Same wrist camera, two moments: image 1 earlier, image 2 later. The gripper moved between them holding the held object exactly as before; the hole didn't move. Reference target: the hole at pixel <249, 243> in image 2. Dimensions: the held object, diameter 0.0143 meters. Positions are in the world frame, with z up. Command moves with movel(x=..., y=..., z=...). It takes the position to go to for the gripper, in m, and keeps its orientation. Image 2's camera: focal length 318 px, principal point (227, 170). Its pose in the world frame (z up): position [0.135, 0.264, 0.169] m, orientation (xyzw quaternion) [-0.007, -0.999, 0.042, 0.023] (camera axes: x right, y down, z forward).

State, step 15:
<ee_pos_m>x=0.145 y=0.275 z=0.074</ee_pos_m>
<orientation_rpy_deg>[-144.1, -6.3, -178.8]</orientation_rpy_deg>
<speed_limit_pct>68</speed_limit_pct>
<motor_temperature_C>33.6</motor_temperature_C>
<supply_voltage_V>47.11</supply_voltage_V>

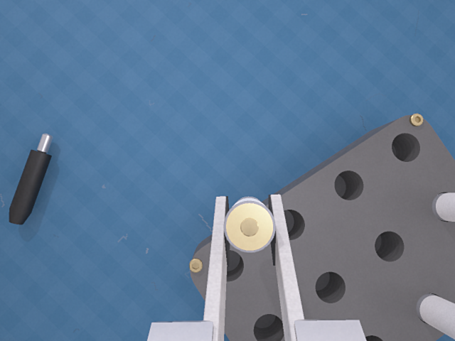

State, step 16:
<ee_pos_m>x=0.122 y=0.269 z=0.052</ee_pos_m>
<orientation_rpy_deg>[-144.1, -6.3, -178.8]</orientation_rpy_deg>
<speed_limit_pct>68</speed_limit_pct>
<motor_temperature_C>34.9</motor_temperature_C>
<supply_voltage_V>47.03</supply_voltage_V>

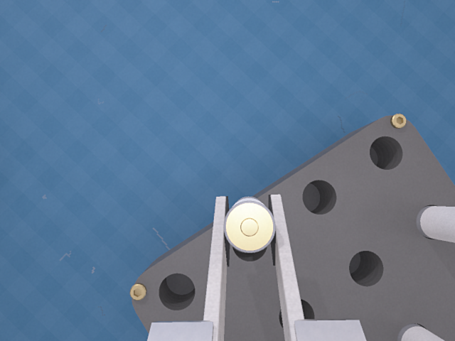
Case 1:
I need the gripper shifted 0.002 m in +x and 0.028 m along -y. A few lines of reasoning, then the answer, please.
Now at x=0.122 y=0.269 z=0.052
Move by x=0.002 y=-0.028 z=0.000
x: 0.122 + 0.002 = 0.124
y: 0.269 - 0.028 = 0.241
z: 0.052 + 0.000 = 0.052
Answer: movel(x=0.124, y=0.241, z=0.052)

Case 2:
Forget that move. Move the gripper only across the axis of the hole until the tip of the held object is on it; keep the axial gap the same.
movel(x=0.122, y=0.282, z=0.052)

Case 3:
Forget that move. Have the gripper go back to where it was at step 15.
movel(x=0.145, y=0.275, z=0.074)
